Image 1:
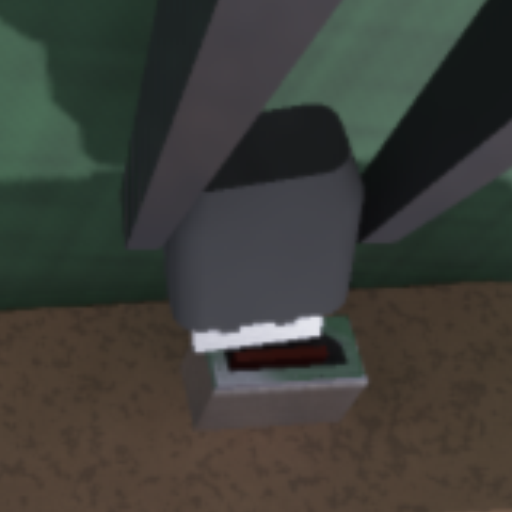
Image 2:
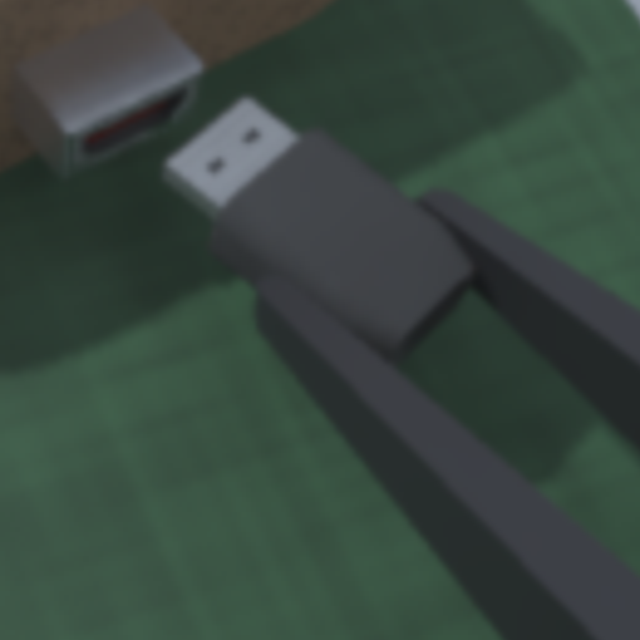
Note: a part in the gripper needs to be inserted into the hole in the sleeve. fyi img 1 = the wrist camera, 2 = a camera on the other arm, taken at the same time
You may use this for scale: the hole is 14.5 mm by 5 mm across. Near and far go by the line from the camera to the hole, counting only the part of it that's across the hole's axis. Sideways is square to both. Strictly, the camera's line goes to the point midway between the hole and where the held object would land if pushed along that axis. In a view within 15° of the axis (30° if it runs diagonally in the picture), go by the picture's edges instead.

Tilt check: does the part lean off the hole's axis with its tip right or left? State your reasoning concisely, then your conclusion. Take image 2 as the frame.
Tip at (202, 141)
30 mm back along its center line: (405, 301)
If it were straight, that would be at (362, 332)
The difference has a component of 53.4 px right
At about 9.25 px/mm, that's 53.4 / 9.25 = 5.8 mm
Its rear end leans asin(5.8 / 30) = 11° that way, so its tip points left
Final answer: left
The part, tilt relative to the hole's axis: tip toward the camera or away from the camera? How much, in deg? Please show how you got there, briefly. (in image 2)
If it were straight, the part would be seen about 64° from end-on
It's seen about 71° from end-on
Its rear end leans 71 - 64 = 7° away from the camera, so its tip points toward the camera
Final answer: 7° toward
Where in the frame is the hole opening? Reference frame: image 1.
(283, 350)
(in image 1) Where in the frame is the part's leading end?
(252, 328)
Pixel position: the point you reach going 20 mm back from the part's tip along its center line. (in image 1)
(257, 230)
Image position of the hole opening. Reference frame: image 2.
(133, 124)
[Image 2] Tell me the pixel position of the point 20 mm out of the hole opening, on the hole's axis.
(235, 248)
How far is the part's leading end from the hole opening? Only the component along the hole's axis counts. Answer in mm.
6.1 mm
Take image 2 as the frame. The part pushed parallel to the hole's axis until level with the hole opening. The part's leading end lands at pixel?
(172, 104)
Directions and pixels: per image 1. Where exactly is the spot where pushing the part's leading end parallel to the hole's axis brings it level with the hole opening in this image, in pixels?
(239, 354)
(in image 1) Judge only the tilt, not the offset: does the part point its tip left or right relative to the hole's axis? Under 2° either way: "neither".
right
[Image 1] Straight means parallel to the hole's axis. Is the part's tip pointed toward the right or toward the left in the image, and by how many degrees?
Toward the right, 11°
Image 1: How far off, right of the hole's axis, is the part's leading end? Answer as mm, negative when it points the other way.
-4.2
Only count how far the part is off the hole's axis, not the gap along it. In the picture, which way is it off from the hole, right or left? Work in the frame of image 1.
left
